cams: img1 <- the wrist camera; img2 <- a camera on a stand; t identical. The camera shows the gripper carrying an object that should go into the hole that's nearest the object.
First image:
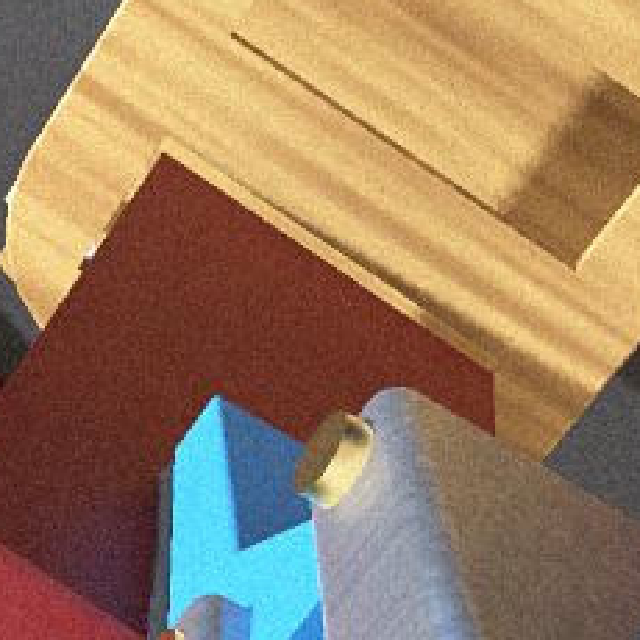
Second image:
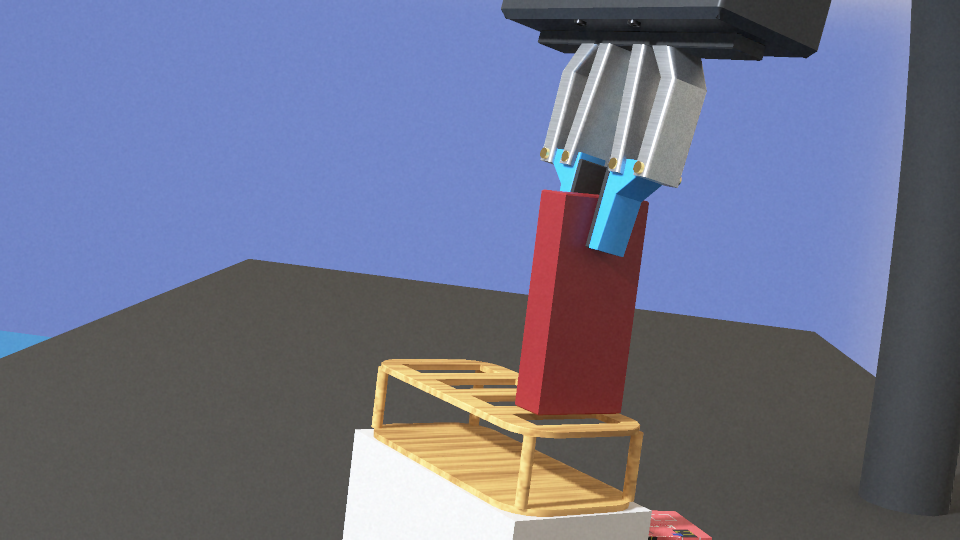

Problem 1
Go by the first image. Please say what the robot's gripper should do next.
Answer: It's lined up and straight, so guide it straight in.
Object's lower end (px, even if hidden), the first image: (286, 322)
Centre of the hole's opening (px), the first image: (287, 315)
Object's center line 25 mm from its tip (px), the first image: (259, 409)
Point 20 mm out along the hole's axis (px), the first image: (266, 382)
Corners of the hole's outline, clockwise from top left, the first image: (165, 134), (503, 362), (403, 486), (77, 268)
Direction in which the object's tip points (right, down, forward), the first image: [0.17, -0.37, 0.91]
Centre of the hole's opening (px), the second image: (567, 418)
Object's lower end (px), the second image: (568, 409)
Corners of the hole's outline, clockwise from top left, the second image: (511, 413), (596, 412), (623, 423), (537, 425)
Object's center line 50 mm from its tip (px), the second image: (583, 287)
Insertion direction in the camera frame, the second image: [-0.12, 0.99, 0.11]
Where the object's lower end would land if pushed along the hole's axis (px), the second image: (566, 418)
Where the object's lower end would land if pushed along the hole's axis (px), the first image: (289, 311)
